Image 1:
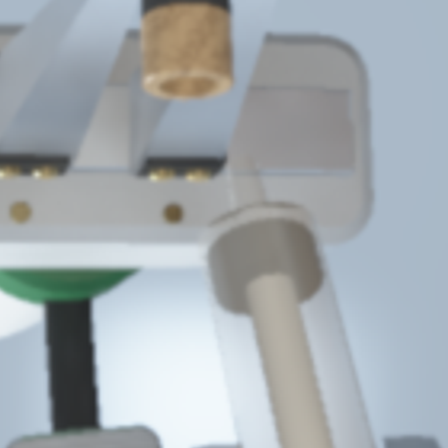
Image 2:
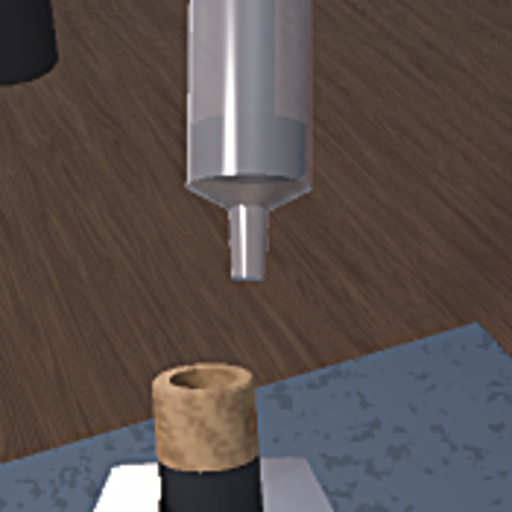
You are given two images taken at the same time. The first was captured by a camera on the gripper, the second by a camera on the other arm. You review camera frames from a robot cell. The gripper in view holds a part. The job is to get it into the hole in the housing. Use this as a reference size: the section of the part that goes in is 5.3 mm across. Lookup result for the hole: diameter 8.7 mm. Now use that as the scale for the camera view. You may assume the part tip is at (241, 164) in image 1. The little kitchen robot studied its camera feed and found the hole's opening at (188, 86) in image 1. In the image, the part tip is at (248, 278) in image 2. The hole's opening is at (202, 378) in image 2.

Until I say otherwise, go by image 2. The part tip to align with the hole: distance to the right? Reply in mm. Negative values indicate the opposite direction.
-7
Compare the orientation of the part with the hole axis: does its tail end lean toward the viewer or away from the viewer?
Away
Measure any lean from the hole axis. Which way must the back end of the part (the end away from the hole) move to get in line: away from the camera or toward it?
Toward it
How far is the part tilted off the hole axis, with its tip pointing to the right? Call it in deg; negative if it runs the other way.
-4
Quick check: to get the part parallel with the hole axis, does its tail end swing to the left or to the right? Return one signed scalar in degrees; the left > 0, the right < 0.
4
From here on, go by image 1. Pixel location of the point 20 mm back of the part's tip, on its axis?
(269, 287)
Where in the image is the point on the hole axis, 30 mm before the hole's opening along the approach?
(195, 295)
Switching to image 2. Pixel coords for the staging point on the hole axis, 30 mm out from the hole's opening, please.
(187, 145)
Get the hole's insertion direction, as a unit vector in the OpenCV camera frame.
[0.07, 0.99, 0.13]
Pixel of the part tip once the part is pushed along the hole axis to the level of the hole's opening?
(254, 370)
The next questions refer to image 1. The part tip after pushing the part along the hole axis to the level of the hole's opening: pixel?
(237, 82)
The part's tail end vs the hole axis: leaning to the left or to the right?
Right
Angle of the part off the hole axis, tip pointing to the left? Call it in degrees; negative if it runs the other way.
8
